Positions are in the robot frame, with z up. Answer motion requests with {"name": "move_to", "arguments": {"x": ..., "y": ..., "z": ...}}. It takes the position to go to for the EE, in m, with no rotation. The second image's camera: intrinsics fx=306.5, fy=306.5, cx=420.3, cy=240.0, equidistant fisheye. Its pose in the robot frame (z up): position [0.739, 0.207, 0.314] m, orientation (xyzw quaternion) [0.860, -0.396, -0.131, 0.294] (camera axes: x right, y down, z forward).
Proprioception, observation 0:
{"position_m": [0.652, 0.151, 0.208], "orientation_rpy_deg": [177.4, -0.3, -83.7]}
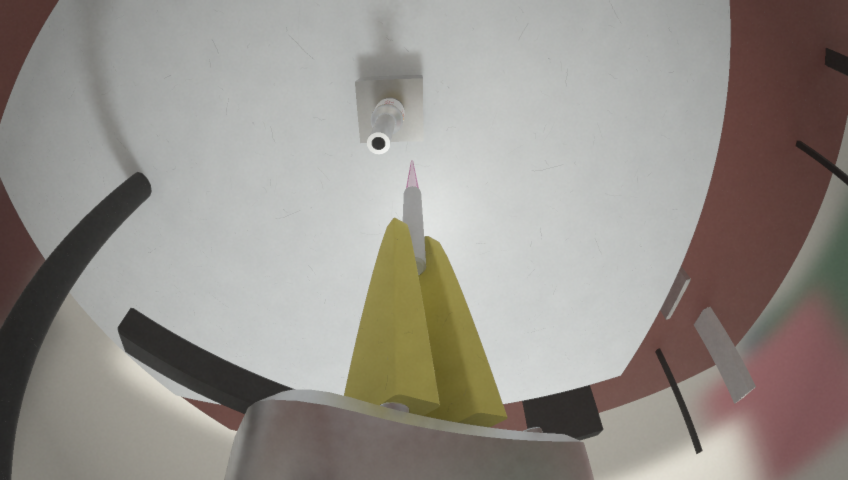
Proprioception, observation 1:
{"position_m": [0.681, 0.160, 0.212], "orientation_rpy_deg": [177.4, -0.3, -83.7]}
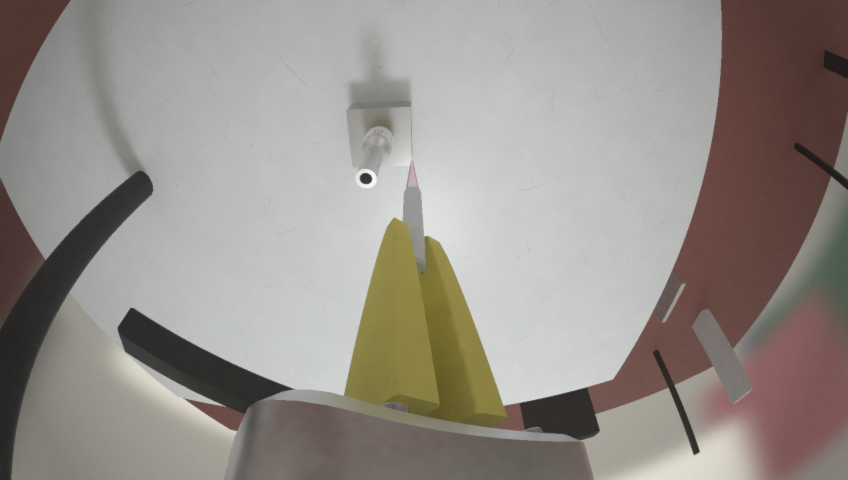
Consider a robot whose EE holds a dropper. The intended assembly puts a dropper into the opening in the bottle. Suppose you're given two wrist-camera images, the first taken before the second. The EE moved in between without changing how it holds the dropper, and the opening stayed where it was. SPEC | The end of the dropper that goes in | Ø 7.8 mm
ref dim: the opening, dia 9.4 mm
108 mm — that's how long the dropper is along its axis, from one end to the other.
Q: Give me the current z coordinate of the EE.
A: 0.212 m
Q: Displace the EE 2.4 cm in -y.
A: {"name": "move_to", "arguments": {"x": 0.681, "y": 0.136, "z": 0.212}}
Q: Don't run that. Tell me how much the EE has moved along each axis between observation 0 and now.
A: [0.029, 0.009, 0.004]
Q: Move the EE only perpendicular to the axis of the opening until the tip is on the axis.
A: {"name": "move_to", "arguments": {"x": 0.648, "y": 0.175, "z": 0.212}}
